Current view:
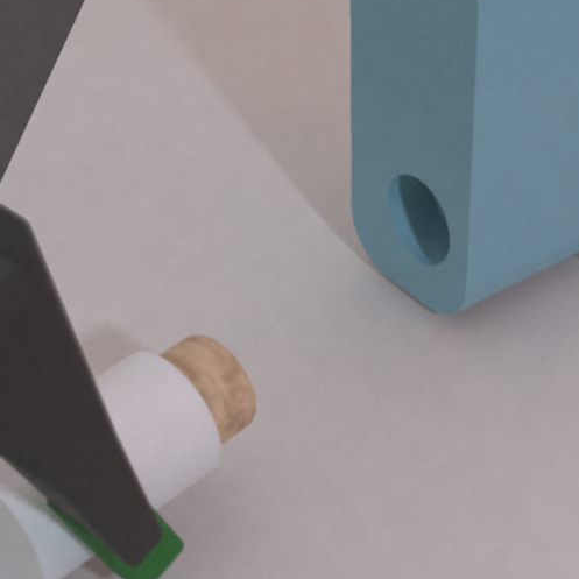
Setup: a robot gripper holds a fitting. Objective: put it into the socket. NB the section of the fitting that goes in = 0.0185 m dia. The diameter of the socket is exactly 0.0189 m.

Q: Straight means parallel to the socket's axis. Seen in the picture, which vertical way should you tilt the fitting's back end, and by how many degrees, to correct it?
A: Up, 8°
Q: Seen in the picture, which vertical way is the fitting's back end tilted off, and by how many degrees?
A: Down, 8°
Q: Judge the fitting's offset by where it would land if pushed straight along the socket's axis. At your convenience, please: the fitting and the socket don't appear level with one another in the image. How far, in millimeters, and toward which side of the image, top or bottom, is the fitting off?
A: Toward the bottom, 11.1 mm
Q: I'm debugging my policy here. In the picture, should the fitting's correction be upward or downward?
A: Upward
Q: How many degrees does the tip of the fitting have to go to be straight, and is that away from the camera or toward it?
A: 5°, toward the camera
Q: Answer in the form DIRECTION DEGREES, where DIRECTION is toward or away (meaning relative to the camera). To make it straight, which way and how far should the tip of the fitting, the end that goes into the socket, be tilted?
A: toward 5
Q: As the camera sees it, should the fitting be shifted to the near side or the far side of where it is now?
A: the far side
